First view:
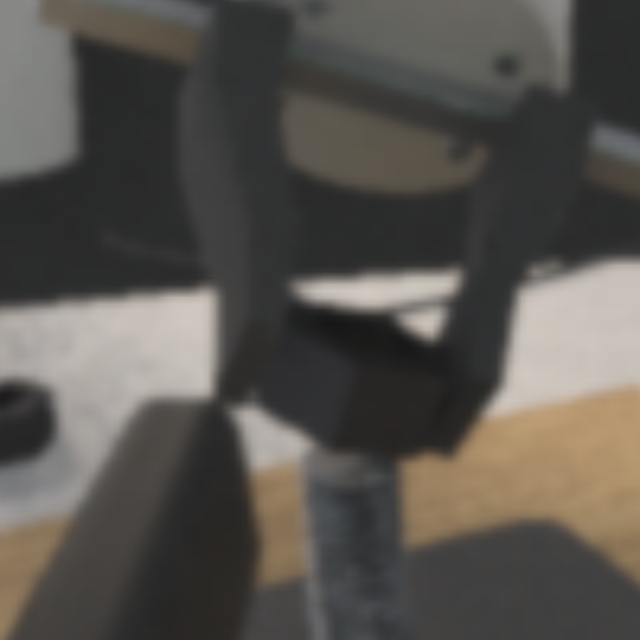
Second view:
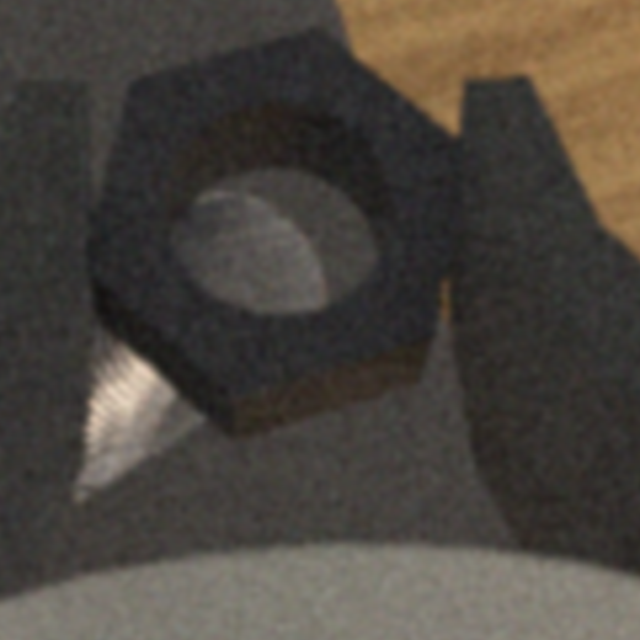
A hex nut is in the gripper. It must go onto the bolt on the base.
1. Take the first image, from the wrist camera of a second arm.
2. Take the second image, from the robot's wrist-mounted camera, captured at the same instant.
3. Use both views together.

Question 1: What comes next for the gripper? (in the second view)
Tilt the hex nut's rear end 20 degrees to the right, pivoting on its leading end. Move the hex nut 0.8 mm to the left and 0.5 mm toward the top of the picture. Then slide it straight on.
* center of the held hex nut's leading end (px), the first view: (341, 419)
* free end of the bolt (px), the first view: (349, 455)
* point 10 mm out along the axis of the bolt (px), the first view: (345, 394)
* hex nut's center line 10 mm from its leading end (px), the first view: (361, 358)
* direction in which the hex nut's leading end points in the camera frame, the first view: [-0.35, 0.87, 0.34]
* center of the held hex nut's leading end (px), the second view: (273, 265)
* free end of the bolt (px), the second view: (236, 280)
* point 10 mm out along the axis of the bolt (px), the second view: (283, 241)
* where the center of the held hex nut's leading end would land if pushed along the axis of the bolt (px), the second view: (246, 287)
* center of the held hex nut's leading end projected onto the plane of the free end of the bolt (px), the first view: (343, 454)
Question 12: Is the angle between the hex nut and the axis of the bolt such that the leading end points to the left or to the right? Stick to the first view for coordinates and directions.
left
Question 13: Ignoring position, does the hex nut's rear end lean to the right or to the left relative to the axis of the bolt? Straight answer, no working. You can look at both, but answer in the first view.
right
